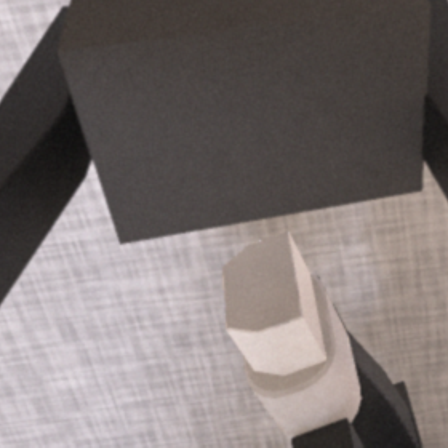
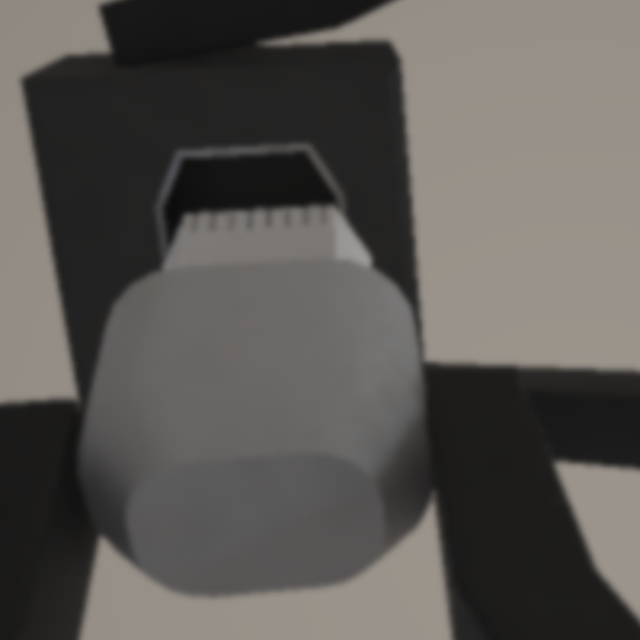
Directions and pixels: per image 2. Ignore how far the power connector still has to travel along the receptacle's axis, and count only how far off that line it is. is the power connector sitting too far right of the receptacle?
yes

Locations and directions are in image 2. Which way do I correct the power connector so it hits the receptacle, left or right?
left

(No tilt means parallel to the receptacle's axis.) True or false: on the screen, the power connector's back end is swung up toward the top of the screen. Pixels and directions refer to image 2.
False

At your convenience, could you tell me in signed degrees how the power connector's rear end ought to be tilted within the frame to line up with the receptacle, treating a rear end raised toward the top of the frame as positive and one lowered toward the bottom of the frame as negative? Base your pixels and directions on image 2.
+13°

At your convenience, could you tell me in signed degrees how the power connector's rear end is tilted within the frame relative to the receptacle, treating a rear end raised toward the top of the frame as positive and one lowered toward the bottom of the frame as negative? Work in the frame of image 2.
-13°
